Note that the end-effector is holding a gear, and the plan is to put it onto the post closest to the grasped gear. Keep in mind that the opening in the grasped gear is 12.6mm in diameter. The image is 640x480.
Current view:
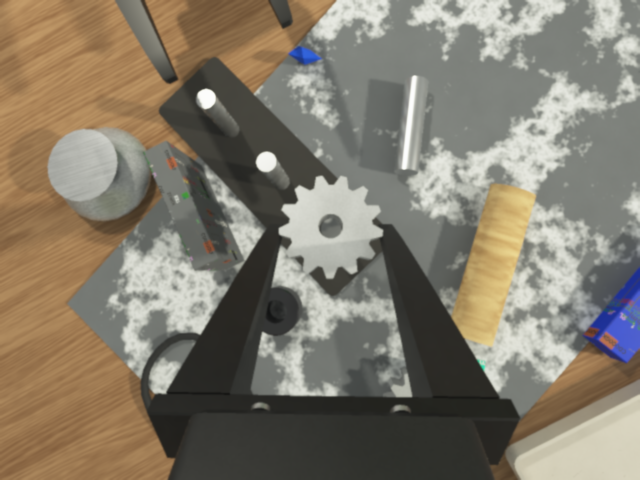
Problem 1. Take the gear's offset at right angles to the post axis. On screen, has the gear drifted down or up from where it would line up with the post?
Down
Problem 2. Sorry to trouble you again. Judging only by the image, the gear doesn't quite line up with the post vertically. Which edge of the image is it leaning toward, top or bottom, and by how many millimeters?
Bottom, 2 mm
